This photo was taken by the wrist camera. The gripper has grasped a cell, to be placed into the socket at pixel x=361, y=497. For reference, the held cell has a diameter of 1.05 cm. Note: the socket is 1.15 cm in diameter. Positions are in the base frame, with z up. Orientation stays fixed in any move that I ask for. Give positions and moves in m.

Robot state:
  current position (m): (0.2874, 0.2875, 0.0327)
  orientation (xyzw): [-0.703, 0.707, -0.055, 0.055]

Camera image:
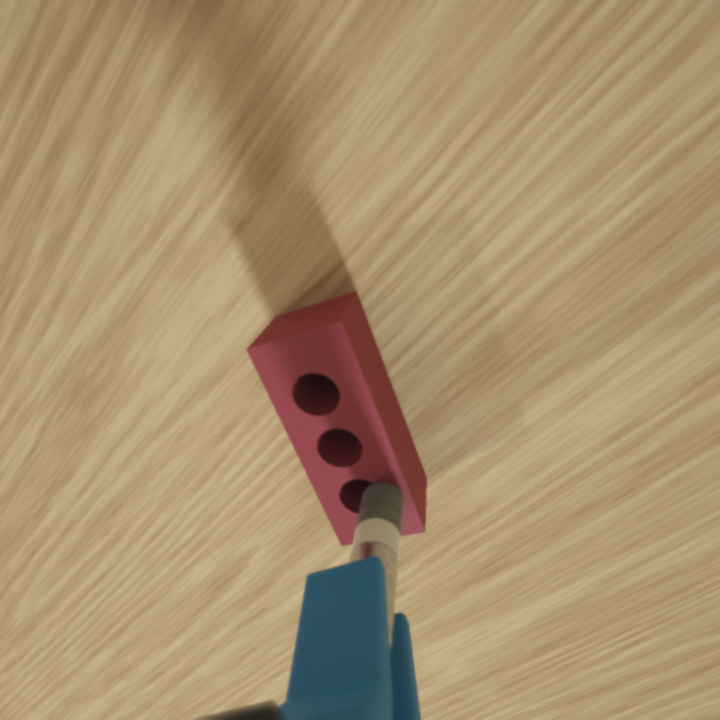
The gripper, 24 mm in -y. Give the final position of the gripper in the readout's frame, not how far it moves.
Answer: (0.2874, 0.2635, 0.0327)
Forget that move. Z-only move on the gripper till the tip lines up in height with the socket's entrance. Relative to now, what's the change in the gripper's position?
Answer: (0.0000, 0.0000, -0.0004)
